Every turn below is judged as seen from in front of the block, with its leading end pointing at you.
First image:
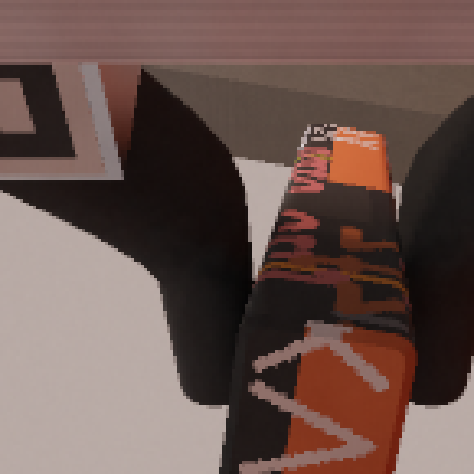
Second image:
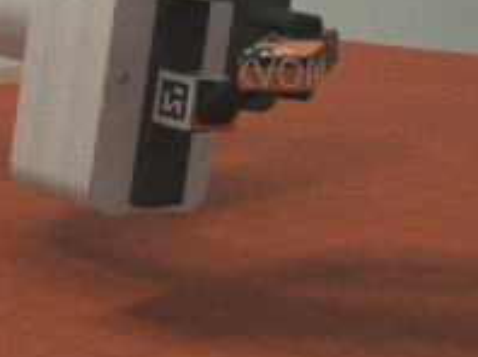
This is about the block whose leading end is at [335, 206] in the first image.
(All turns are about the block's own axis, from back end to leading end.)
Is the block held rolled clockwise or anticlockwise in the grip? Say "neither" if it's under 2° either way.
Anticlockwise
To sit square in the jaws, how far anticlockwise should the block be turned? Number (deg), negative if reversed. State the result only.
-8.9
